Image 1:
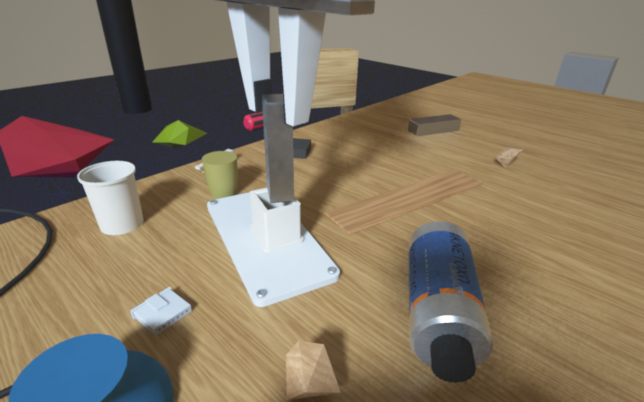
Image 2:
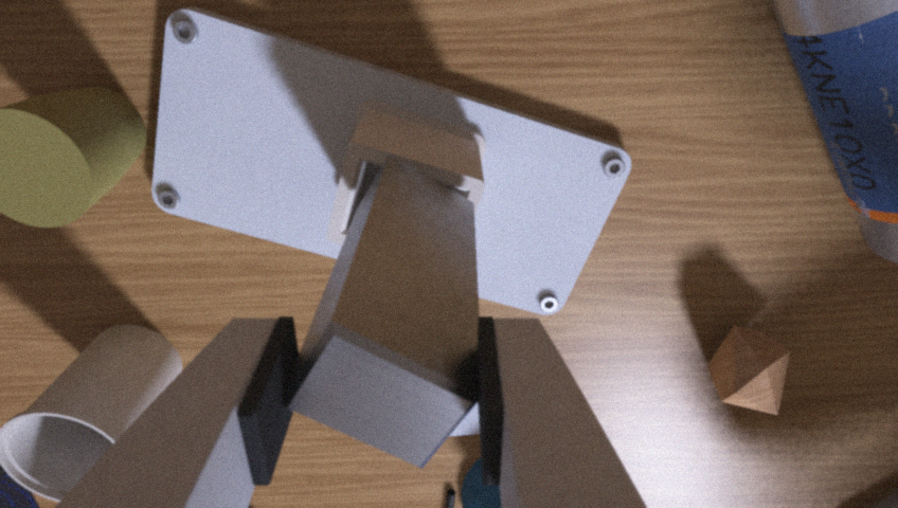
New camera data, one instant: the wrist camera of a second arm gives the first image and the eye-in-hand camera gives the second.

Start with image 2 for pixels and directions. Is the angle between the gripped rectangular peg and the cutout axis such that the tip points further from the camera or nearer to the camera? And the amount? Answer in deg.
0.9 deg further
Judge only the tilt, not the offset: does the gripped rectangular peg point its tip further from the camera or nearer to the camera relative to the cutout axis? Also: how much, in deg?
0.9 deg further
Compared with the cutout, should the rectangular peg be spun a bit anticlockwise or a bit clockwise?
anticlockwise
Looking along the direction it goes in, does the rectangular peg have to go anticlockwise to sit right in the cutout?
Yes
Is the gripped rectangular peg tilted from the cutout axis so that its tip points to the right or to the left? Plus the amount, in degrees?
1.3 deg right
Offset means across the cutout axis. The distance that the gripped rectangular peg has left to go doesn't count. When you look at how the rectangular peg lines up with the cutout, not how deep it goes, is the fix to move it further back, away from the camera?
Yes
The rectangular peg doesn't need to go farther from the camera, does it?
Yes, it does.
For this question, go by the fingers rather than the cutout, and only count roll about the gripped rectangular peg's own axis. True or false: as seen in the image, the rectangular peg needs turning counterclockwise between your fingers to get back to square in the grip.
True
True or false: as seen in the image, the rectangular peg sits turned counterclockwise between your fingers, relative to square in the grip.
False
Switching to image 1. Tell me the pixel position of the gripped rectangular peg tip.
(280, 195)
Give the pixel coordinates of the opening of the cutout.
(274, 197)
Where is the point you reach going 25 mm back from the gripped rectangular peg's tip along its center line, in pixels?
(279, 163)
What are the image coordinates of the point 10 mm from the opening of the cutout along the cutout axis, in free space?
(273, 185)
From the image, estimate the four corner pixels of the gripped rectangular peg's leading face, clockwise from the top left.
(268, 189), (287, 188), (292, 201), (272, 203)
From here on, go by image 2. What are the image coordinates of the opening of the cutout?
(404, 212)
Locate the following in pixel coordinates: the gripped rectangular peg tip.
(415, 204)
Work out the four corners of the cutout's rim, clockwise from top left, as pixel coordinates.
(362, 162), (465, 192), (441, 258), (344, 231)
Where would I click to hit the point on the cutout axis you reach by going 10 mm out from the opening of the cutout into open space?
(401, 230)
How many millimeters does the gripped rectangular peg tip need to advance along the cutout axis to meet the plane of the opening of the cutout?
2.1 mm
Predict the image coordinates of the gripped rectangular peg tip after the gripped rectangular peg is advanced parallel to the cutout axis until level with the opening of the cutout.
(415, 201)
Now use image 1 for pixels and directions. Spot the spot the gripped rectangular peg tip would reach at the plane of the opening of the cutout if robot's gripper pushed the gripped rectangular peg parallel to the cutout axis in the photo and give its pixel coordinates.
(280, 198)
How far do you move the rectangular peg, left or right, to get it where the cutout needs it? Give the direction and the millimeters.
4.1 mm left
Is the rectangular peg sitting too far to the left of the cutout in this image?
No
